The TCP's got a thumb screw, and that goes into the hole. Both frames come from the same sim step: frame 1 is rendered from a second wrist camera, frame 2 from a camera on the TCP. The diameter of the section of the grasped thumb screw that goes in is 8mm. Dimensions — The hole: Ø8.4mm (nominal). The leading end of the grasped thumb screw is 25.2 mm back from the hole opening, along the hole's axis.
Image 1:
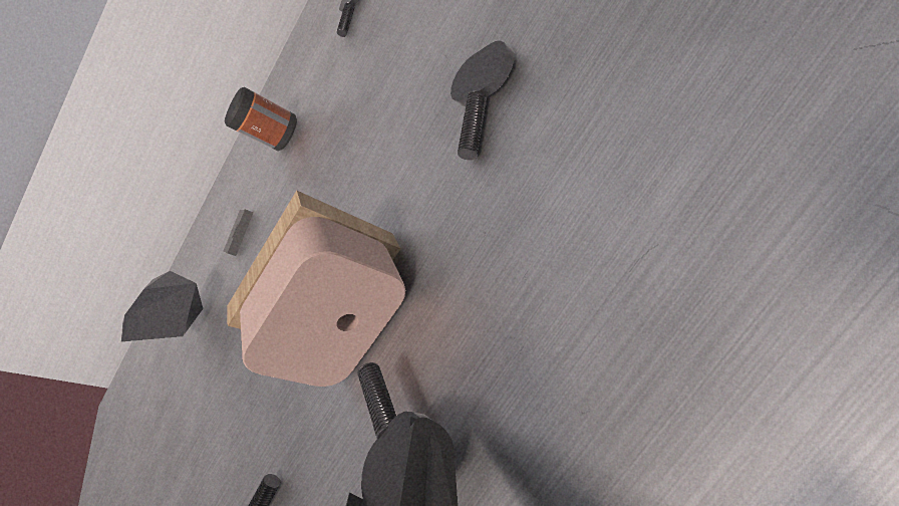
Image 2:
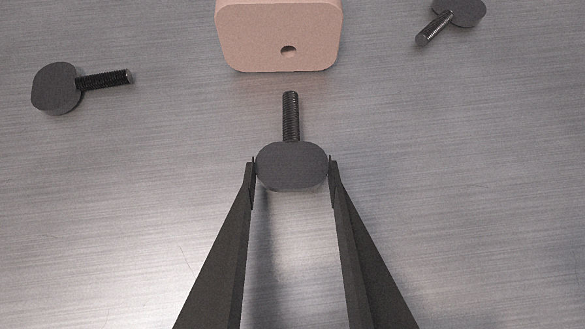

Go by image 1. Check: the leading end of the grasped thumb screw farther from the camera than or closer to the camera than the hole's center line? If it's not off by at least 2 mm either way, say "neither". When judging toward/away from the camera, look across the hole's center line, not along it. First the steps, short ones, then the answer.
Image 1: tip at (368, 370), hole at (347, 322)
Image 2: tip at (290, 95), hole at (288, 51)
Let g be the gap along the axis, d the offset away from image 1's camera, and s the offset to the right in image 1
s ≈ 2.0 mm
In image 1 it looks 17.8 mm out along the axis: 0.67 g + 0.74 d - 0.01 s = 17.8
In image 2 it looks 0.5 mm across the axis (right is positive): -0.72 d + 0.7 s = 0.5
Solving: g = 25.2 mm, d = 1.2 mm
Answer: neither
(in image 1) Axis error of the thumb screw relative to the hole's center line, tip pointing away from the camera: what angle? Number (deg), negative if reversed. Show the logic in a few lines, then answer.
Tip at (368, 370)
30 mm back along its center line: (391, 442)
If it were straight, that would be at (391, 442)
The difference has a component of 0.0 px farther from the camera
At about 1.99 px/mm, that's 0.0 / 1.99 = 0.0 mm
Its tail end leans asin(0.0 / 30) = 0° that way
Answer: 0
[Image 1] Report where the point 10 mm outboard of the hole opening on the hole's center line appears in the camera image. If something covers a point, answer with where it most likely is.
(353, 340)
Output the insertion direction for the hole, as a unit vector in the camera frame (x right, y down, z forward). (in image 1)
[-0.35, -0.53, 0.77]
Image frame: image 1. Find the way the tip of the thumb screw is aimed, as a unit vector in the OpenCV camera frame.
[-0.35, -0.53, 0.77]
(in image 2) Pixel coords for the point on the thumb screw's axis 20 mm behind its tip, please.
(291, 130)
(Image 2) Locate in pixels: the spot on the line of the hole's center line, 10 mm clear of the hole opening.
(288, 67)
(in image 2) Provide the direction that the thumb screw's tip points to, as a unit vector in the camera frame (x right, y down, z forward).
[-0.02, -0.91, 0.41]
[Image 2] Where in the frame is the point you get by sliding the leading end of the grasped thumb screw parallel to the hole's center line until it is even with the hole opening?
(289, 54)
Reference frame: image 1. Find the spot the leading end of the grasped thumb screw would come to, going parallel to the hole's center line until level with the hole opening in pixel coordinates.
(353, 323)
